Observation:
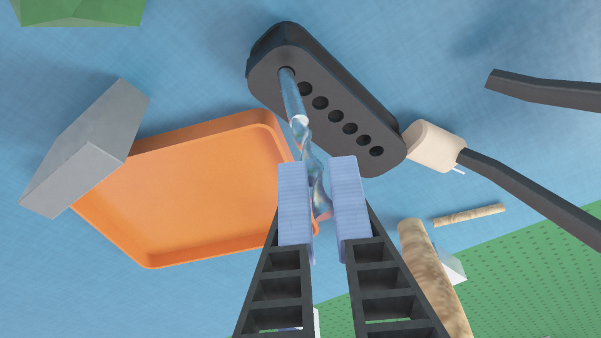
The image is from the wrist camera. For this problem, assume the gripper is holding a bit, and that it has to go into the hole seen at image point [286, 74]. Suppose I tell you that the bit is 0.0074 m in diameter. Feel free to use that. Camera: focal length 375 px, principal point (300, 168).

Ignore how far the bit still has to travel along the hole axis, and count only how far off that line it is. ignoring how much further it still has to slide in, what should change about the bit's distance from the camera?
make it farther
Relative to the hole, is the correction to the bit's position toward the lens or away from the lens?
Away from the lens
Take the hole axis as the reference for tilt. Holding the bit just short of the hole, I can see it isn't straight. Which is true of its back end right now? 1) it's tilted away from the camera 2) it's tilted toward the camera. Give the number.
2
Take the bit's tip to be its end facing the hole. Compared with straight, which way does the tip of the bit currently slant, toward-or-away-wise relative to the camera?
Away from the camera
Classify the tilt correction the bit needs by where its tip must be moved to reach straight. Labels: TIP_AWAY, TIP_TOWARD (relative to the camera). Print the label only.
TIP_TOWARD
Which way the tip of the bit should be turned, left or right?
It should be turned to the right.
